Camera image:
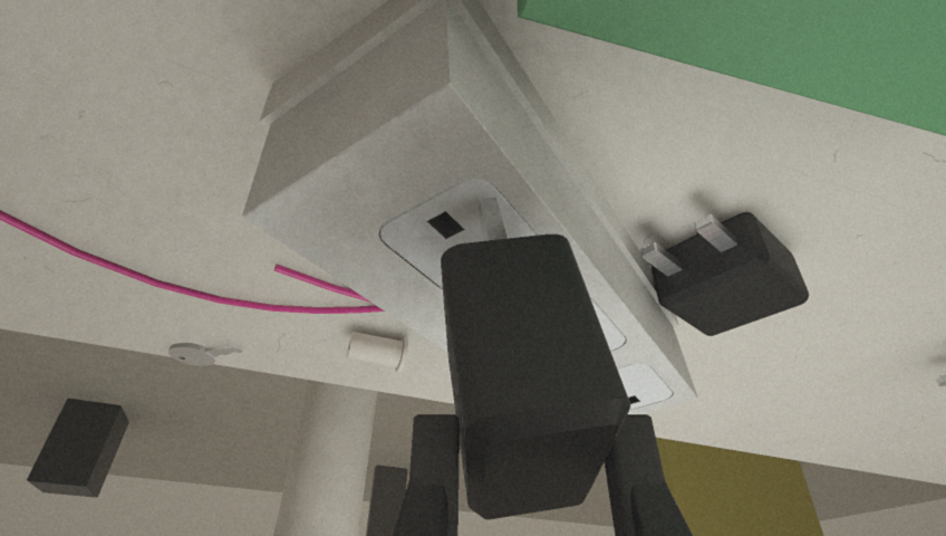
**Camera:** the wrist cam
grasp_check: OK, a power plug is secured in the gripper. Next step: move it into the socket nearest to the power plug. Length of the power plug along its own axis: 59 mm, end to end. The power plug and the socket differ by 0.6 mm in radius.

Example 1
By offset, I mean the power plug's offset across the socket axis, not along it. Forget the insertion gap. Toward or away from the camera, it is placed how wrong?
Too much toward the camera

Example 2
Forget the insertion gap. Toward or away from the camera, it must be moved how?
Away from the camera

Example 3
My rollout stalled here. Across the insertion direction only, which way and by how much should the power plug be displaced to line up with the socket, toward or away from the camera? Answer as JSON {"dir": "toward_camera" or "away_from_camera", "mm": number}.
{"dir": "away_from_camera", "mm": 5}

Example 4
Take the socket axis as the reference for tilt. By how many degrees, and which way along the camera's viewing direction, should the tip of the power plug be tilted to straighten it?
3° toward the camera

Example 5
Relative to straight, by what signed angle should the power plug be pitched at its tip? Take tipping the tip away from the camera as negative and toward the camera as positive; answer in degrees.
+3°

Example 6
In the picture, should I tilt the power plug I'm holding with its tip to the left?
No

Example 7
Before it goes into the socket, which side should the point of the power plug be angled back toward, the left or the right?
It should be angled back toward the right.

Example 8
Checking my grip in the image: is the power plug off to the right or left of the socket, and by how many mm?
Right, 4 mm

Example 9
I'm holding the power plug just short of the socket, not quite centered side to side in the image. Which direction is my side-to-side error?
Rightward.

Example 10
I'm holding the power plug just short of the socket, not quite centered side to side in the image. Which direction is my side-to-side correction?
Leftward.

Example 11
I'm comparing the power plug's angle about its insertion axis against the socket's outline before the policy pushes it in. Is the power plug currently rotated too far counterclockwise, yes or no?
No.

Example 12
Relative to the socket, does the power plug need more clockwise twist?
No.

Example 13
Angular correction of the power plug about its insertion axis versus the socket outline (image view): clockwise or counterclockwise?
counterclockwise
